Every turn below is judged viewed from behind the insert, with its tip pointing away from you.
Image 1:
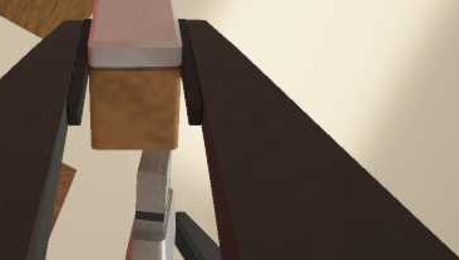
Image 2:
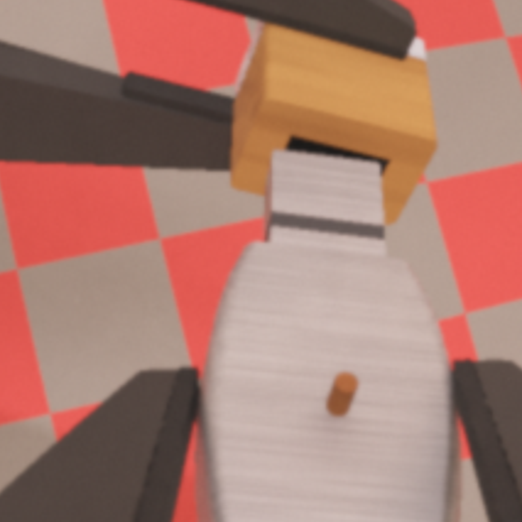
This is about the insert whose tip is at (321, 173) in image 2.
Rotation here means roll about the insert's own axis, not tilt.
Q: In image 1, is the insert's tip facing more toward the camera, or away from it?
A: toward

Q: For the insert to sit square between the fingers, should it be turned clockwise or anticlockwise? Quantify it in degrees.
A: anticlockwise, 12 degrees

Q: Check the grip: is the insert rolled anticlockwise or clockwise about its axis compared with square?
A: clockwise
